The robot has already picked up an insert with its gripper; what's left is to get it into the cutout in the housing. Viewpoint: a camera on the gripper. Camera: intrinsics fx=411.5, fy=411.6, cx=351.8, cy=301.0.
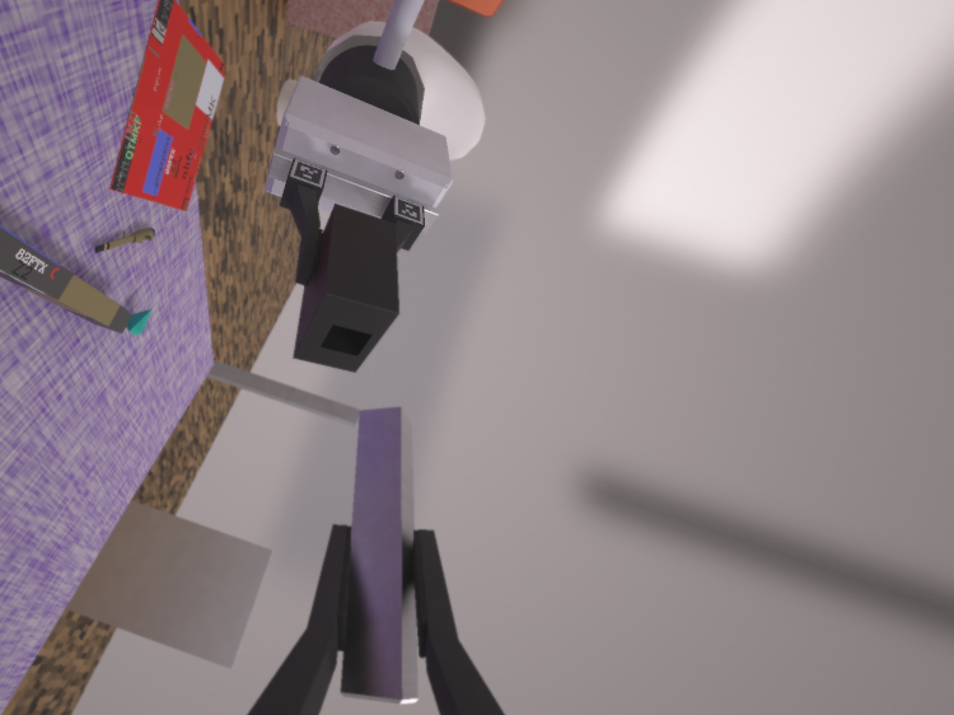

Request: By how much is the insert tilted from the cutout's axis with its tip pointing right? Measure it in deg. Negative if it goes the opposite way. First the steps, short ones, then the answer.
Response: Tip at (386, 417)
50 mm back along its center line: (382, 604)
If it were straight, that would be at (389, 604)
The difference has a component of 6.9 px left
At about 4.02 px/mm, that's 6.9 / 4.02 = 1.7 mm
Its rear end leans asin(1.7 / 50) = 2° that way, so its tip points right
Answer: 2
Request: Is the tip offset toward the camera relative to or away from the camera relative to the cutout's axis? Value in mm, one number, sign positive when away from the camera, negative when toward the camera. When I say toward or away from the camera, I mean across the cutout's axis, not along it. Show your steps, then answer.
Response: Tip at (386, 417), cutout at (345, 341)
Gap along the axis ≈ 26.8 mm
Pushed straight in, it lands at (385, 349)
Its miss has a component of 7.2 px away from the camera
Scale that way ≈ 1.56 px/mm
Offset = 7.2 / 1.56 = 4.6 mm
Answer: 4.6
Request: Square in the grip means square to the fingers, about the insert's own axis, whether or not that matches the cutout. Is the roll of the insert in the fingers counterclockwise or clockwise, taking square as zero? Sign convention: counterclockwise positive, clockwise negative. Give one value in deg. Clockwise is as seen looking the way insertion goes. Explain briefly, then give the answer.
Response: Across its tip, its midline runs from (368, 418) to (404, 415)
Square in the fingers, that would run from (367, 416) to (405, 417)
So it's rolled about 17° counterclockwise
Answer: 17
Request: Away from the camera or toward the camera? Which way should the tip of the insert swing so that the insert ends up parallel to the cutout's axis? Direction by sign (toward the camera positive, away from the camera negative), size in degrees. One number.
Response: 1
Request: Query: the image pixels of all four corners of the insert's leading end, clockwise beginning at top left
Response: (362, 410), (399, 406), (409, 423), (374, 426)
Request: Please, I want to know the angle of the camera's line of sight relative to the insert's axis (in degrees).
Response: 64 degrees
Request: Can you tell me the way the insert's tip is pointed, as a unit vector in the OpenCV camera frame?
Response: [0.07, -0.75, 0.66]
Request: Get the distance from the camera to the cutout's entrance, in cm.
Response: 15.1 cm
